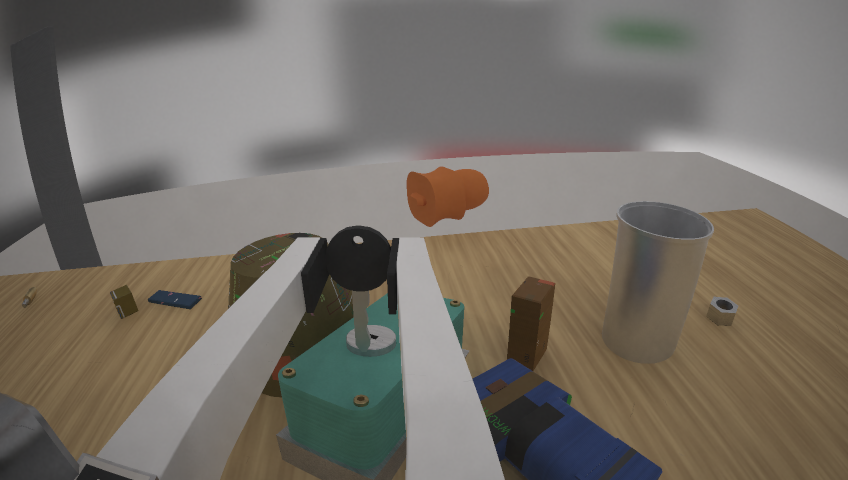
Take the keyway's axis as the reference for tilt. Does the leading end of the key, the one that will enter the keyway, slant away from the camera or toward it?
away
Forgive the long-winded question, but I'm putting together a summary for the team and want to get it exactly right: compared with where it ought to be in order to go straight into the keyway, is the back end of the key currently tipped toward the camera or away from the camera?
Toward
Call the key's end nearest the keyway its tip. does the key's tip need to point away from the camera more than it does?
no
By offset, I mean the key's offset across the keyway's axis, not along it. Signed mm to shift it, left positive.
-2.9 mm
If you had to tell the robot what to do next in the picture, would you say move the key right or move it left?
I'd say move it right.
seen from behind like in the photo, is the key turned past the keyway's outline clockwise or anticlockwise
anticlockwise
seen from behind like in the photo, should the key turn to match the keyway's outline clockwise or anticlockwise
clockwise
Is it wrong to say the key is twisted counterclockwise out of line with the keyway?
No
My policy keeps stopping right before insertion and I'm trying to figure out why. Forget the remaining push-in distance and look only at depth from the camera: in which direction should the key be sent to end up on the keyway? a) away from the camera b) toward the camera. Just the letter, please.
a
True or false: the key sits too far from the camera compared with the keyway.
False
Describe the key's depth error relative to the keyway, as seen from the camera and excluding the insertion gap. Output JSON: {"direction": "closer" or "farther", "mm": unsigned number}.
{"direction": "closer", "mm": 14.9}
